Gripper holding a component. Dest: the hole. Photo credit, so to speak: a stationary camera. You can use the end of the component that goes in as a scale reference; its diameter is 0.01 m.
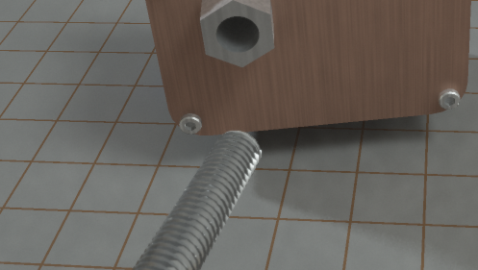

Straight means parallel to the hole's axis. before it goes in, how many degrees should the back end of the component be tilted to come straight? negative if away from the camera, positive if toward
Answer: -5°

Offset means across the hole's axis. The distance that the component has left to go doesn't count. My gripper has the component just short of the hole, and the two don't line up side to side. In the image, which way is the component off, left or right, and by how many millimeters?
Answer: Right, 1 mm

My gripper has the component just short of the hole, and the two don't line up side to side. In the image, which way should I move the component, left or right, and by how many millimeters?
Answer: Left, 1 mm

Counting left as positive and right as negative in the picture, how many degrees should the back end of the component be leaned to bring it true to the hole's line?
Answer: -18°

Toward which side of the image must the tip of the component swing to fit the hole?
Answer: Left

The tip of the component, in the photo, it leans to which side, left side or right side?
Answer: right
